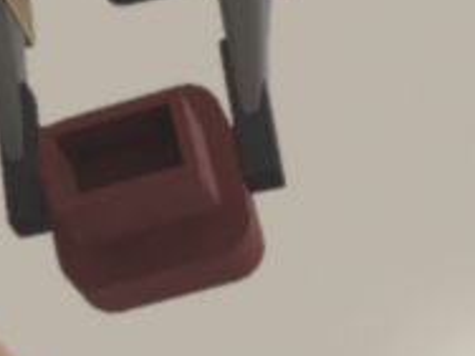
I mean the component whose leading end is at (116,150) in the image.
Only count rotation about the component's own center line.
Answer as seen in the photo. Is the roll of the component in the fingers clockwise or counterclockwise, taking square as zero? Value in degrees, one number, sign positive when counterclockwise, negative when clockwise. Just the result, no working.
4
